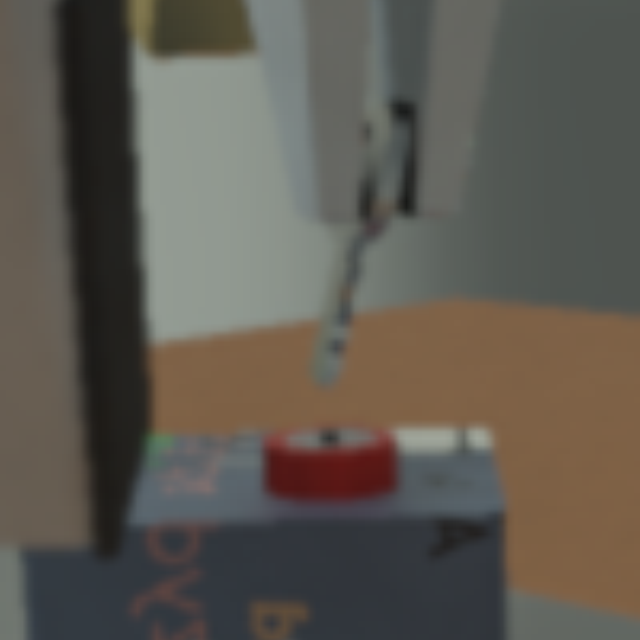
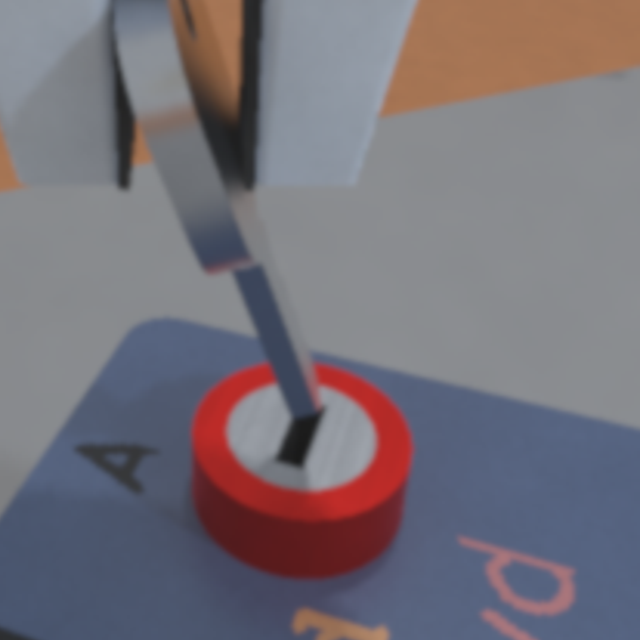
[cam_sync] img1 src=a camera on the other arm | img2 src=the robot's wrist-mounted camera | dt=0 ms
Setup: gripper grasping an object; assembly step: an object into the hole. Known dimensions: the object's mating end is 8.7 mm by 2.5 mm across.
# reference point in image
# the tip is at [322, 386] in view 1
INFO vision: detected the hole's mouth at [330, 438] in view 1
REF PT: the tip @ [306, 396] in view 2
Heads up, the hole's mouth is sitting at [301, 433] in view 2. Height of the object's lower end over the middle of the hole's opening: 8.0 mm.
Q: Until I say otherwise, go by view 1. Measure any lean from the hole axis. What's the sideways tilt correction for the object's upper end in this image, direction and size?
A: Left, 14°
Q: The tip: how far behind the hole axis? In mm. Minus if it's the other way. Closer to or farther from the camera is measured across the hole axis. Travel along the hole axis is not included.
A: 3.3
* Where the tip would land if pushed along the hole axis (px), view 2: [302, 458]
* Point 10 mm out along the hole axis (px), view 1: [327, 376]
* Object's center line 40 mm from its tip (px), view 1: [374, 146]
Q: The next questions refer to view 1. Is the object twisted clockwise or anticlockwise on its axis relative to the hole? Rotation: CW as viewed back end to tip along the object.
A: Anticlockwise
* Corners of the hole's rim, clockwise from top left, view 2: [298, 399], [327, 406], [303, 470], [273, 461]
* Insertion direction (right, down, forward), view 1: [0.02, 0.97, 0.23]
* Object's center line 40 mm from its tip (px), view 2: [170, 39]
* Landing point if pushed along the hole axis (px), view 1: [324, 434]
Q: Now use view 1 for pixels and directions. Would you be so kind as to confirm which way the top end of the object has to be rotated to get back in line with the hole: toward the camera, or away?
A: Toward
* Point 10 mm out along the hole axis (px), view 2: [307, 355]
